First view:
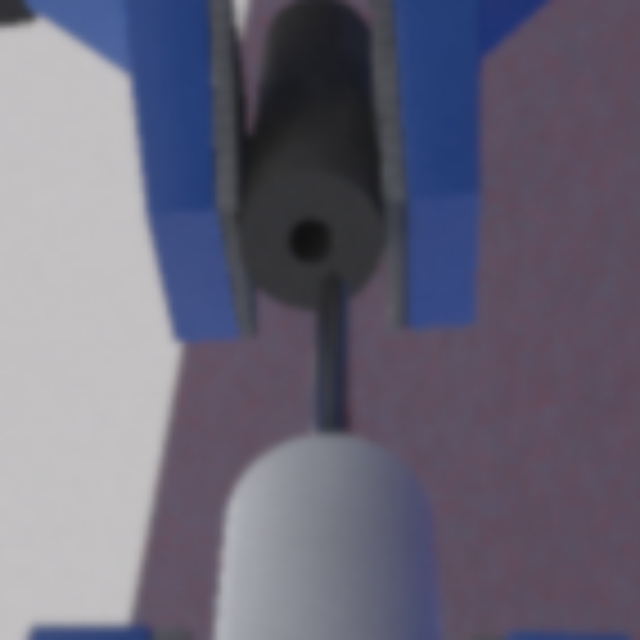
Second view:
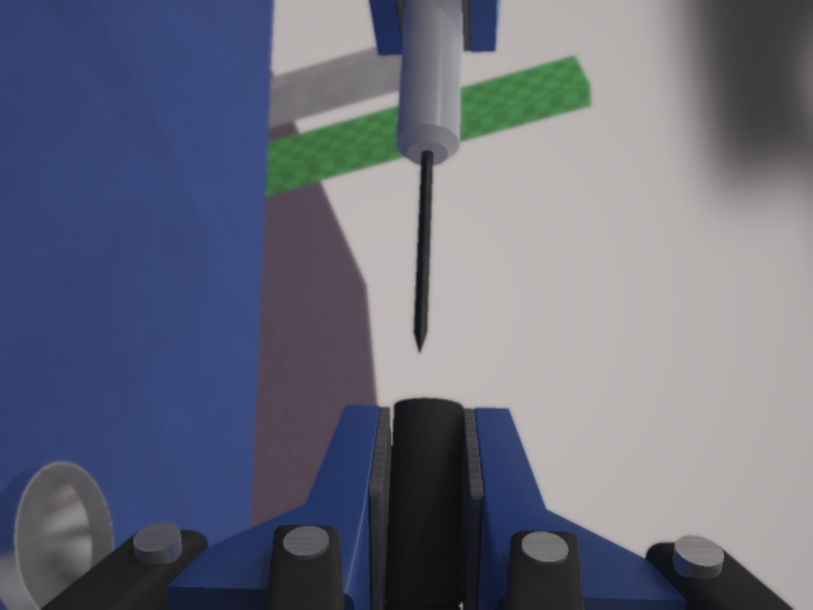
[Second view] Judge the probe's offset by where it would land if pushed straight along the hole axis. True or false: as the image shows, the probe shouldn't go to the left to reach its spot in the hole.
True

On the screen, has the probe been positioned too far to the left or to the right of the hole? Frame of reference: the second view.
It has been positioned too far to the left.

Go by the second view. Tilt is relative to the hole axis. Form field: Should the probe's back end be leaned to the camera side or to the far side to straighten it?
The back end should be leaned 2.8° to the camera side.

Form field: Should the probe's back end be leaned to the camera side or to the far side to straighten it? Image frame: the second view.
The back end should be leaned 2.8° to the camera side.

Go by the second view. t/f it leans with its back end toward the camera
false
